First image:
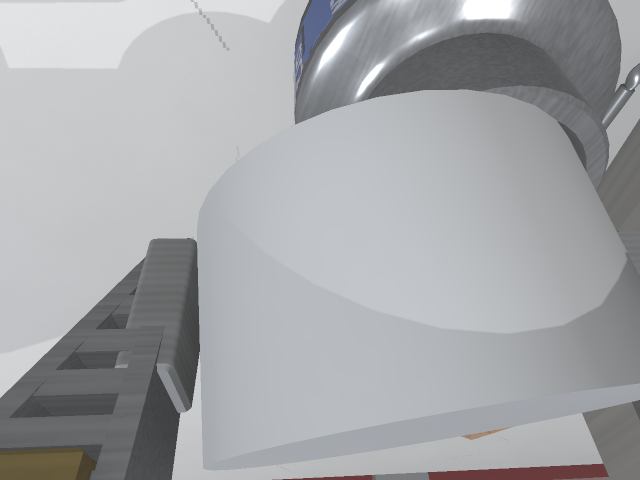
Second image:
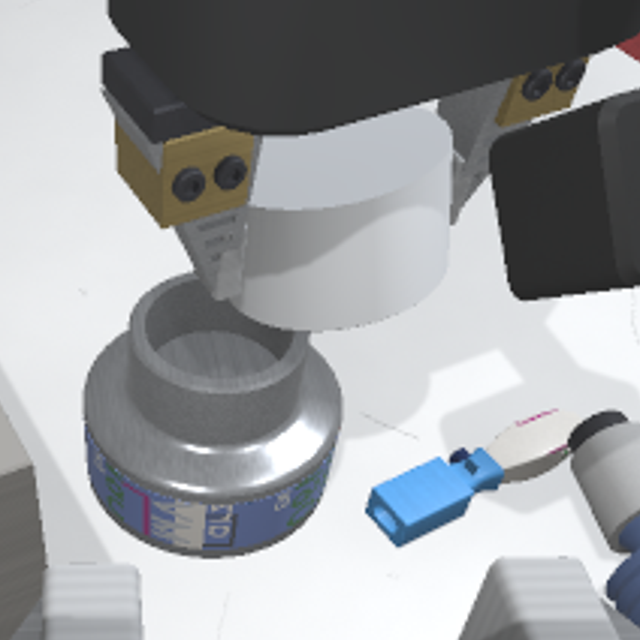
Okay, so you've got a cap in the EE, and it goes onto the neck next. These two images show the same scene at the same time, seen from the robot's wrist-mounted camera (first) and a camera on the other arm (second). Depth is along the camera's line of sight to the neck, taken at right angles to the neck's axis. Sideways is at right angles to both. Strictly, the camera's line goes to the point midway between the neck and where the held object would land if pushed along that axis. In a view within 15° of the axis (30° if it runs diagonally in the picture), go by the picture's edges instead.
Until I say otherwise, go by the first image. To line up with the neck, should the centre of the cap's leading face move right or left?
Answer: right

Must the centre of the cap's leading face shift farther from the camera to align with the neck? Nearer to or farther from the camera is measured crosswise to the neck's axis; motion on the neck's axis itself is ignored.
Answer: yes

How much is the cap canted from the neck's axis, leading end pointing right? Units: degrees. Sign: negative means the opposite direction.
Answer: 0

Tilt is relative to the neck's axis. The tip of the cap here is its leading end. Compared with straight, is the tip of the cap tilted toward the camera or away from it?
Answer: The tip is tilted 15° toward the camera.

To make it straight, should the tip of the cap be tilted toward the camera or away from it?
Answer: The tip should be tilted 15° away from the camera.
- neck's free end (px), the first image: x=481, y=197
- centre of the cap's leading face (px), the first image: x=380, y=223
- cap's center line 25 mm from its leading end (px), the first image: x=428, y=419
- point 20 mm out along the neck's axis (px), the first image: x=519, y=290
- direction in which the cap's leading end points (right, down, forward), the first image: [-0.15, -0.88, 0.46]
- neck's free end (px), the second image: x=219, y=325
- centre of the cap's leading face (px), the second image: x=334, y=270
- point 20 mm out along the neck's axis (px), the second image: x=225, y=254
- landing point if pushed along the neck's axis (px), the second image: x=322, y=326
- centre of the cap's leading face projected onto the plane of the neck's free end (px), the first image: x=367, y=149
